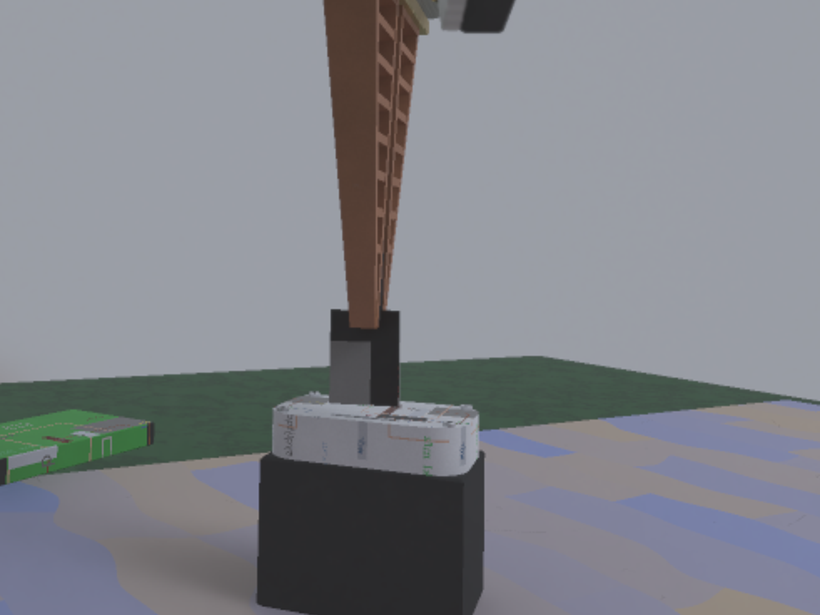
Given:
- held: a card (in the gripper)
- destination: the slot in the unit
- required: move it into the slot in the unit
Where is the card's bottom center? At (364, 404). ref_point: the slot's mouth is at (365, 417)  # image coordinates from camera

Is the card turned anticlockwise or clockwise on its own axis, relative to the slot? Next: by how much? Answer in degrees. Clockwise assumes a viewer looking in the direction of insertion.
Anticlockwise, 3°
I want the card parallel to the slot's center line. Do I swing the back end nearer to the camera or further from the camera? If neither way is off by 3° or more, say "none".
Nearer
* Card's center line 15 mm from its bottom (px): (364, 360)
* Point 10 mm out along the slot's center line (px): (365, 388)
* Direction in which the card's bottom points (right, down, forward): [-0.02, 0.99, -0.14]
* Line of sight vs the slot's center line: 79°
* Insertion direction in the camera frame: [-0.02, 1.00, -0.06]
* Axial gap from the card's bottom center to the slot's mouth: 5.3 mm
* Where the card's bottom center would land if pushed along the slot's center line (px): (363, 420)
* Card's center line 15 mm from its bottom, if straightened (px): (364, 360)
